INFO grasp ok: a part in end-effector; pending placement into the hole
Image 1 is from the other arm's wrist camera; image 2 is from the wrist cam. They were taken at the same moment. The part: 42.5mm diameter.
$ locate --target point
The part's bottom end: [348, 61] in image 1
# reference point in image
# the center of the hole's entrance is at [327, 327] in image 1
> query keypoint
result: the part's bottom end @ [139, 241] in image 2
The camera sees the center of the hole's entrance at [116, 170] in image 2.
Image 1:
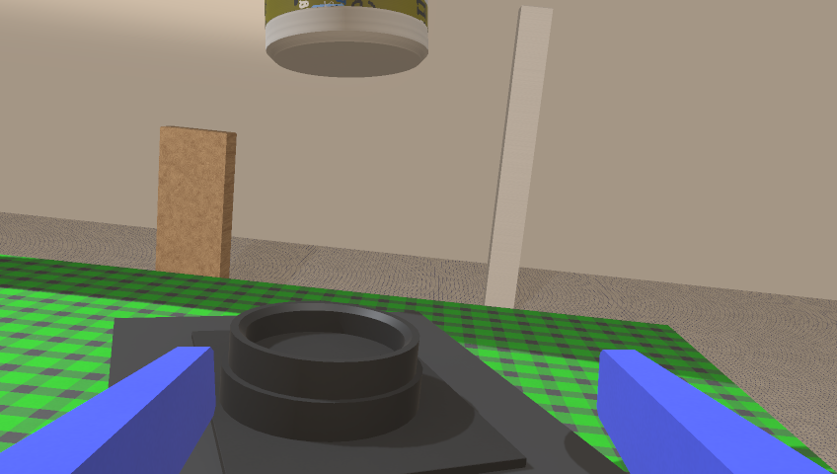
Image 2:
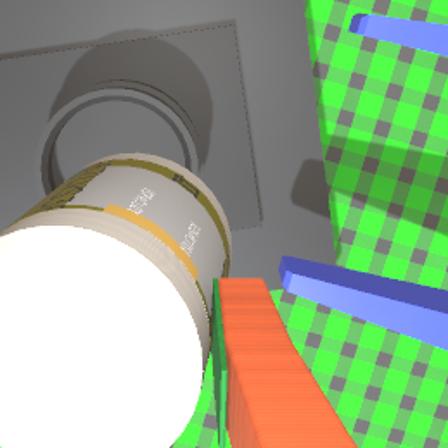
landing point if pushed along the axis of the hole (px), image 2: [152, 175]
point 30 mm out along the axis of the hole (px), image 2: [107, 188]
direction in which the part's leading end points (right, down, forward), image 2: [0.18, -0.18, 0.97]
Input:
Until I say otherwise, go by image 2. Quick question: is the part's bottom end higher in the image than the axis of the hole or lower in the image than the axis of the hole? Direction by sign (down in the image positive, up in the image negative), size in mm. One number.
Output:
1.8
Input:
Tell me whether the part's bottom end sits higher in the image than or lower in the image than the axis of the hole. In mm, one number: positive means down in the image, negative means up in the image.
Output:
1.8
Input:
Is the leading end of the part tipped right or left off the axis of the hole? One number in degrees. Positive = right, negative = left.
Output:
10
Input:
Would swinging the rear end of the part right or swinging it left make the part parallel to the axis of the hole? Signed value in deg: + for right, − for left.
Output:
10
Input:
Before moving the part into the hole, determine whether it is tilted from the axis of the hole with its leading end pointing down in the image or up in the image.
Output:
up
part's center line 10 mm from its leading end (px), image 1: [347, 23]
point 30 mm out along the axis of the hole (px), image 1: [334, 230]
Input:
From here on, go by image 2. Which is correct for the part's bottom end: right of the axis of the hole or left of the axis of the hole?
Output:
right
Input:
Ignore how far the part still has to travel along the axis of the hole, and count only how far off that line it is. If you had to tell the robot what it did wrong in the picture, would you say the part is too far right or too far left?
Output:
I'd say it's too far right.
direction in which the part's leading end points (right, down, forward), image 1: [0.02, 1.00, 0.03]
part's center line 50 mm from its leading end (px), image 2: [64, 359]
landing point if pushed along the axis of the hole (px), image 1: [325, 341]
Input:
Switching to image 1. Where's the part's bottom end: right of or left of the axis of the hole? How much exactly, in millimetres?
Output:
left, 0.1 mm
